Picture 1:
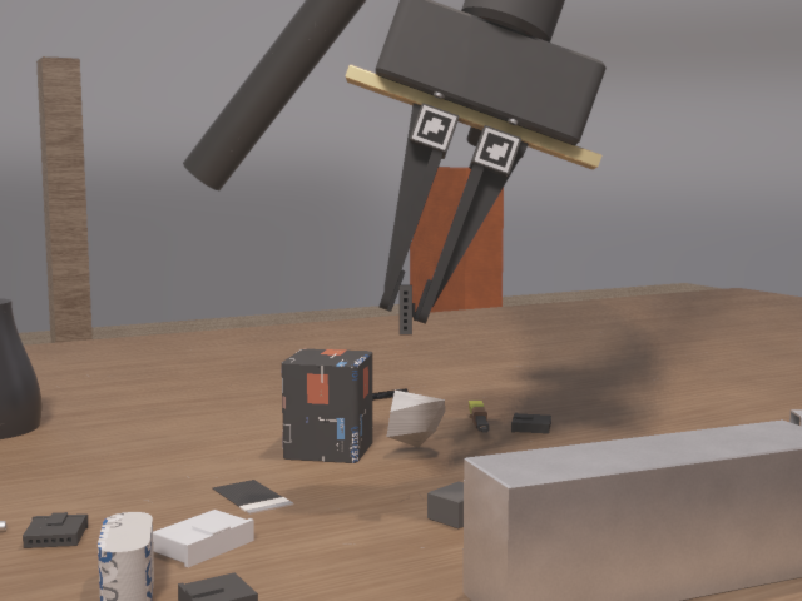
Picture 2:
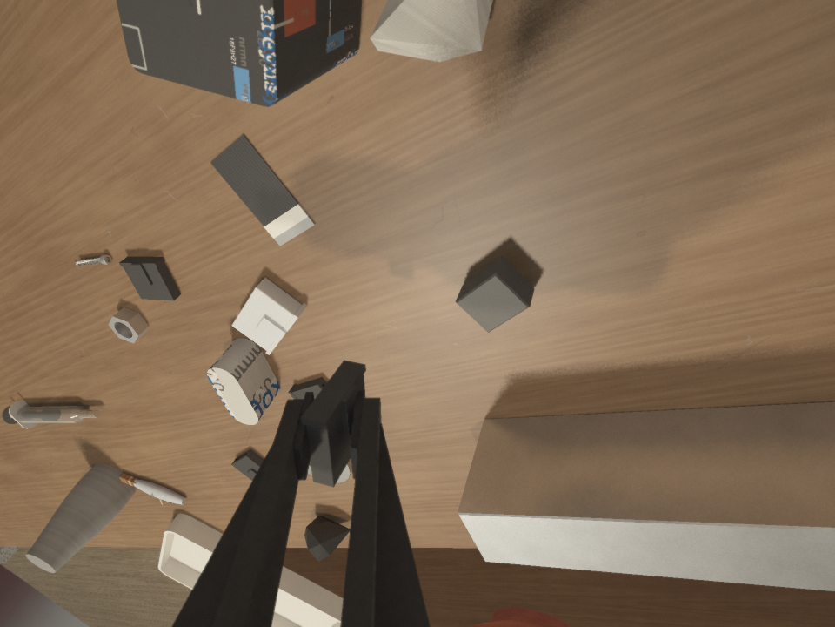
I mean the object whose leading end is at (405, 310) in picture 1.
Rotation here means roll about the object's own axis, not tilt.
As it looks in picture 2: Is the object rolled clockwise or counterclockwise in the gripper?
clockwise
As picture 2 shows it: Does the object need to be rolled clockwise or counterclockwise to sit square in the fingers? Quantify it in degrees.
counterclockwise, 19.6°
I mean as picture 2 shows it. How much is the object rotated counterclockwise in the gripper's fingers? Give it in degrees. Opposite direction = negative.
-19.6
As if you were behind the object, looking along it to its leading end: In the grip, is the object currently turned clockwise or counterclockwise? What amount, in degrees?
clockwise, 19.6°
